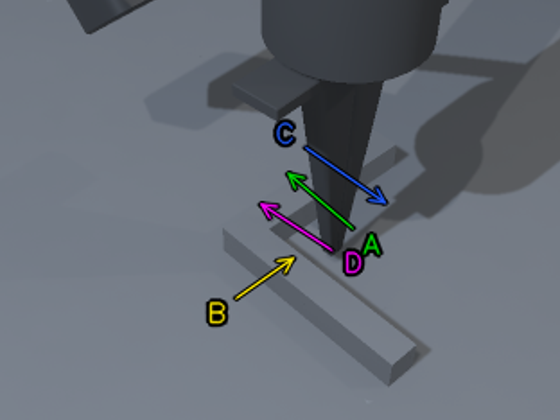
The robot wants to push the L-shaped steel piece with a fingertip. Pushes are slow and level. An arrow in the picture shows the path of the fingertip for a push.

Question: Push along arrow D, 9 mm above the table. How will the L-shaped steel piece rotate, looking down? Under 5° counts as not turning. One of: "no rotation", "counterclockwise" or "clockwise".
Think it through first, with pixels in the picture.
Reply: The push goes from [331, 250] to [261, 204].
In the picture, it goes mostly left.
The center of mass is at [318, 242].
The push's line passes through the center of mass.
Pushing left, through the center of mass, slides it with almost no turn.
Answer: no rotation
